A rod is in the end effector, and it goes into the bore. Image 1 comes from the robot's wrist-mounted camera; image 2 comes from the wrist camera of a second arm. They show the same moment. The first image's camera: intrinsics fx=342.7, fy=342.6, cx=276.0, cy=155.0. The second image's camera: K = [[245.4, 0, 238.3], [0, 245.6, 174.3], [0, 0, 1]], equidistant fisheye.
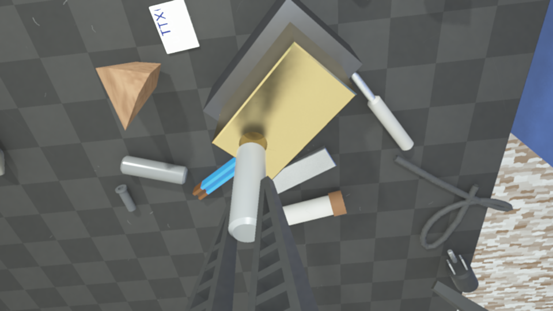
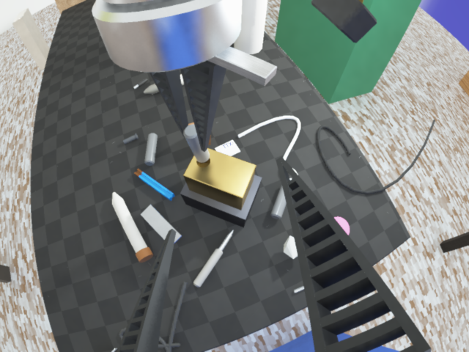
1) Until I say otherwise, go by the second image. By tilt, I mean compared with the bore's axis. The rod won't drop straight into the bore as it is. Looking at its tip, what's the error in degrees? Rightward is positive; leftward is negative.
+6°
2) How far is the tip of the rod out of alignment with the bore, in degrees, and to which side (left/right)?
6 degrees, right
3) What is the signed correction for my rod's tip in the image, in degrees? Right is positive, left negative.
-6°
